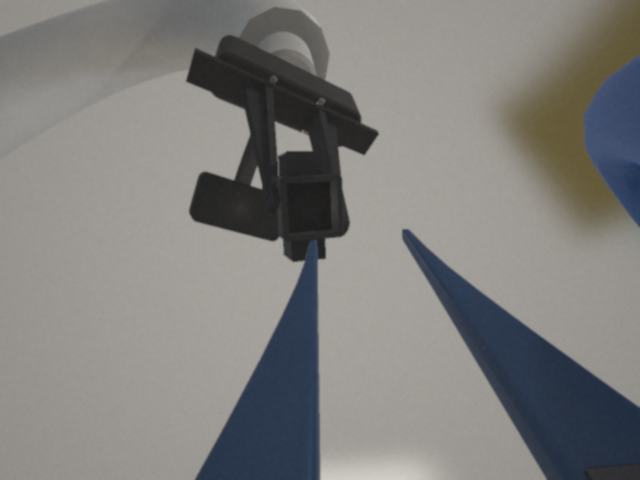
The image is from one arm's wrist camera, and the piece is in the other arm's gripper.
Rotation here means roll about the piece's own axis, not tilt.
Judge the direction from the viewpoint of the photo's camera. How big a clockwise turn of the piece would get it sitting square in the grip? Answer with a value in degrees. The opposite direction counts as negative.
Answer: +20
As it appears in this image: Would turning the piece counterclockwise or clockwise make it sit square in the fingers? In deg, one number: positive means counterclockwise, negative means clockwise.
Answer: -20
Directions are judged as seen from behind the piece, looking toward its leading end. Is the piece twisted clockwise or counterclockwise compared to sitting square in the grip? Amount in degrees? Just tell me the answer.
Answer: Clockwise, 20 degrees
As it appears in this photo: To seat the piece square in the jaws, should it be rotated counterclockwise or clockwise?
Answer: Clockwise
